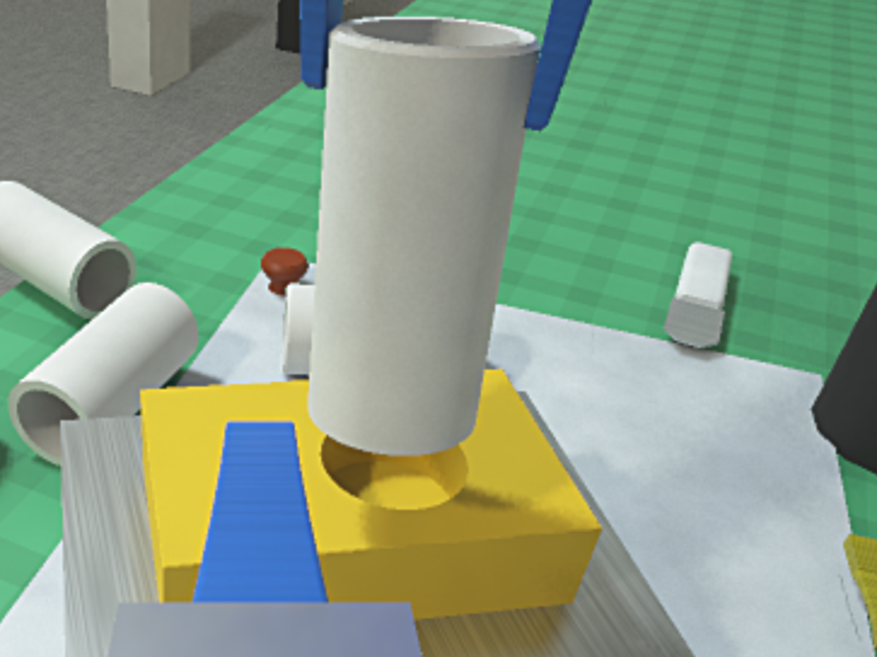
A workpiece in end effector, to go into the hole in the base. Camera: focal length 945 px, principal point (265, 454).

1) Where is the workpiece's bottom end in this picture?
(391, 410)
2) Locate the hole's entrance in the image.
(394, 458)
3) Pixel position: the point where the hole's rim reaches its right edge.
(468, 472)
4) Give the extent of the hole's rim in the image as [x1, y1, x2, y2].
[320, 413, 468, 509]
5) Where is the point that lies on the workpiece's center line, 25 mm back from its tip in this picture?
(402, 308)
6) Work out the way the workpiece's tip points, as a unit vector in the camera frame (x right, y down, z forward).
[-0.03, 0.84, 0.54]
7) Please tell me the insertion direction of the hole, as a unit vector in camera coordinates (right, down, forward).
[-0.06, 0.76, 0.64]
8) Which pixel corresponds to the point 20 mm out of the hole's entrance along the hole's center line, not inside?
(405, 397)
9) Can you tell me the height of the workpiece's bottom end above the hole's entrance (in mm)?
28.6
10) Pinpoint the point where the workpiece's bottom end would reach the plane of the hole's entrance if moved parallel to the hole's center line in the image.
(374, 502)
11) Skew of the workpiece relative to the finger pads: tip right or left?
right
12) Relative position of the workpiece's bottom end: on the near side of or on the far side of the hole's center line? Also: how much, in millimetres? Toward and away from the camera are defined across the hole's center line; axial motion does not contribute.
18.0 mm to the near side
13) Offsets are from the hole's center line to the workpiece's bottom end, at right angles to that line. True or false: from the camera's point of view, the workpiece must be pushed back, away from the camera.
True
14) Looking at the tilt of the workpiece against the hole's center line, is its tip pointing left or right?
right
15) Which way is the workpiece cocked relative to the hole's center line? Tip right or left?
right
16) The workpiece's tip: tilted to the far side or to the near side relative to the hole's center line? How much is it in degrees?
7 degrees to the near side
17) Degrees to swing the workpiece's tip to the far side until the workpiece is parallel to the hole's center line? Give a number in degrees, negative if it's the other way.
7
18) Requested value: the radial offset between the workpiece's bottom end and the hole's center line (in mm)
18.2
